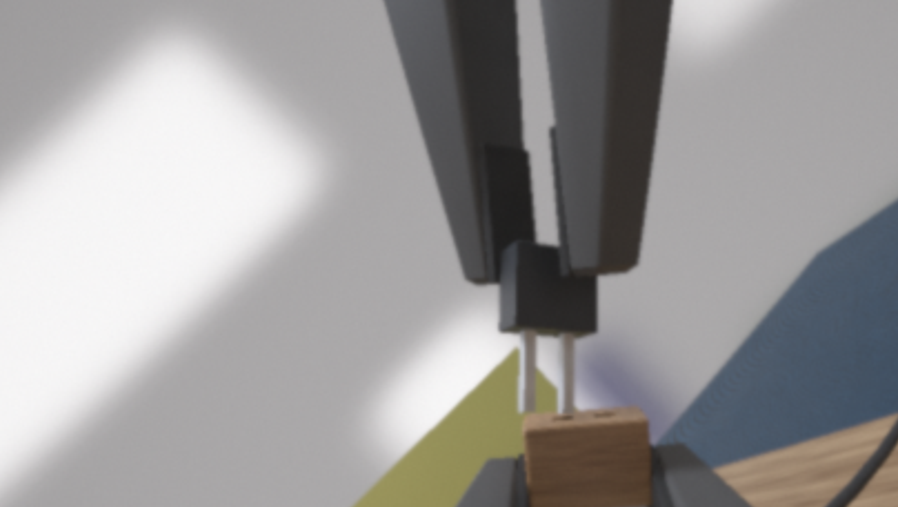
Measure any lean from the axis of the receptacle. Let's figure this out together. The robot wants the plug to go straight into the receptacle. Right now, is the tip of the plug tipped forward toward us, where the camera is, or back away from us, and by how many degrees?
Forward toward us, 14 degrees.
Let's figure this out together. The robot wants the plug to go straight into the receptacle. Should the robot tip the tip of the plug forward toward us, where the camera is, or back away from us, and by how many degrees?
Back away from us, 14 degrees.
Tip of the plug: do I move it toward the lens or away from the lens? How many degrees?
Away from the lens, 14°
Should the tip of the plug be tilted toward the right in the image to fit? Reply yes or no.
yes
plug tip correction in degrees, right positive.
5
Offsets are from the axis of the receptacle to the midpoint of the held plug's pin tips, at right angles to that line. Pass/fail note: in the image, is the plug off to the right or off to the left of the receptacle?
Off to the left
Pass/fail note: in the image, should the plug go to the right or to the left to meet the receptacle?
To the right
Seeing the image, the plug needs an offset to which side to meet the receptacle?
The right
